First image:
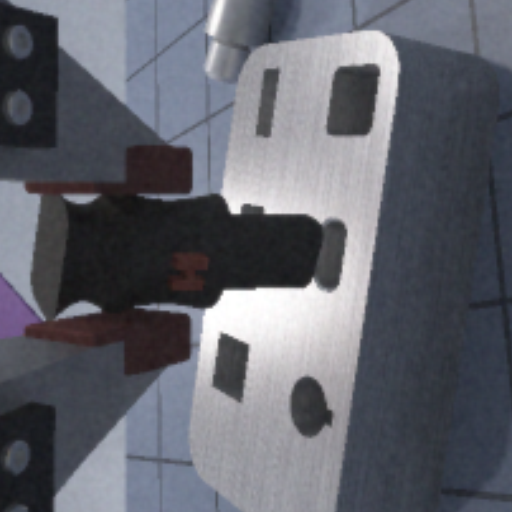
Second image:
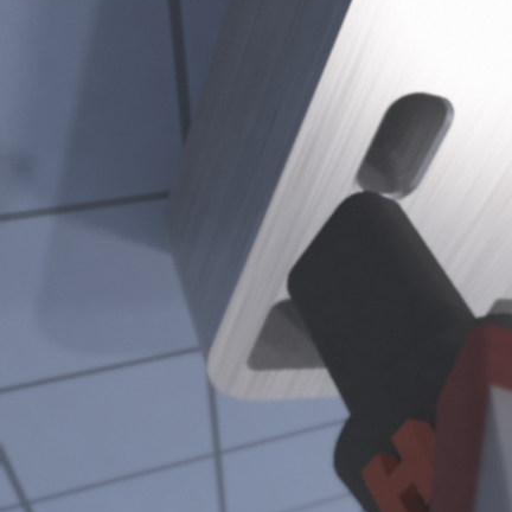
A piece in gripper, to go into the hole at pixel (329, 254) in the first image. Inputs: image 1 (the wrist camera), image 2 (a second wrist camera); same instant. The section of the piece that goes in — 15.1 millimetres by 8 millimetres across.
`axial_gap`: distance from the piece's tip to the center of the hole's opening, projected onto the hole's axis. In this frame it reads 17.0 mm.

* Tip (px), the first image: (307, 251)
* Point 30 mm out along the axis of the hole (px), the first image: (218, 243)
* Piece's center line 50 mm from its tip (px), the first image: (78, 252)
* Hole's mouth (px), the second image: (403, 150)
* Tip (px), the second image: (342, 246)
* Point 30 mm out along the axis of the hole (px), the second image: (503, 329)
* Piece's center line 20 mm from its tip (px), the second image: (422, 383)
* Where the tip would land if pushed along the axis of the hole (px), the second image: (295, 144)
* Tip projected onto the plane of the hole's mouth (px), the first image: (372, 258)
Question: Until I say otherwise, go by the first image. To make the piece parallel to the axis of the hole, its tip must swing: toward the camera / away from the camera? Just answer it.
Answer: Away
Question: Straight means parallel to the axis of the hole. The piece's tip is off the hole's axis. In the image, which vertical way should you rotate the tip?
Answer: Down
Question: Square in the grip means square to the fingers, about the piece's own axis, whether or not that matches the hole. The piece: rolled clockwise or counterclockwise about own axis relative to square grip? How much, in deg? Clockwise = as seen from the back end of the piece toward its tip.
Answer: Clockwise, 20.7°
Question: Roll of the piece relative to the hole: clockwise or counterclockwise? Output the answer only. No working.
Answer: Clockwise
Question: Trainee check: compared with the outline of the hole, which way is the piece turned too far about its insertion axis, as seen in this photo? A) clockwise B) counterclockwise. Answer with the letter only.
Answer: A
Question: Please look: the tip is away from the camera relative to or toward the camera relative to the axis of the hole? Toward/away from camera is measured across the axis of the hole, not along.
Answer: Toward
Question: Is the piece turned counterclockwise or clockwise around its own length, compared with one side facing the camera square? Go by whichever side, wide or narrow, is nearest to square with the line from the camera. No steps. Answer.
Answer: Clockwise
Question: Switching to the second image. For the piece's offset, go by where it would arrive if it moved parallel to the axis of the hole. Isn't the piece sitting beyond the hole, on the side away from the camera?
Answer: No
